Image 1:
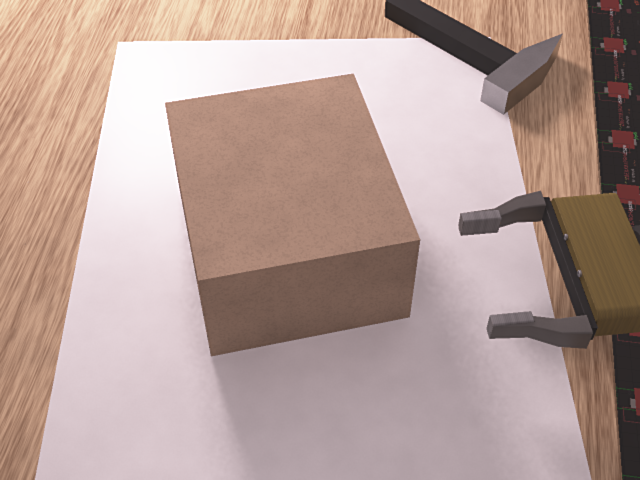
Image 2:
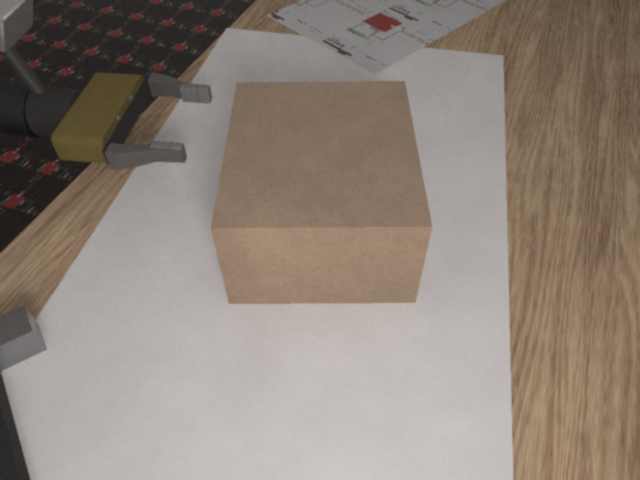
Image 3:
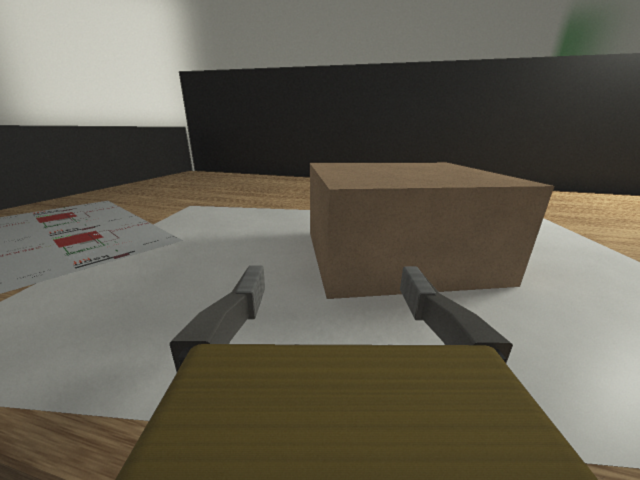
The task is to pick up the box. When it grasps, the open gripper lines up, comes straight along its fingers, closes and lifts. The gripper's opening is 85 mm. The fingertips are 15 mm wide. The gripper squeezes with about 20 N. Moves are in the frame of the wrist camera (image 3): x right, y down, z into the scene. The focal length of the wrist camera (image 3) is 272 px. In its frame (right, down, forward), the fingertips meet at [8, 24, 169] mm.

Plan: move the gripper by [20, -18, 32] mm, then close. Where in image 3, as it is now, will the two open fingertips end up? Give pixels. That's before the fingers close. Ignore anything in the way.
[300, 246] and [415, 247]

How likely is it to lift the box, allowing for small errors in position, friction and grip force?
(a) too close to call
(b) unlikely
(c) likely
b
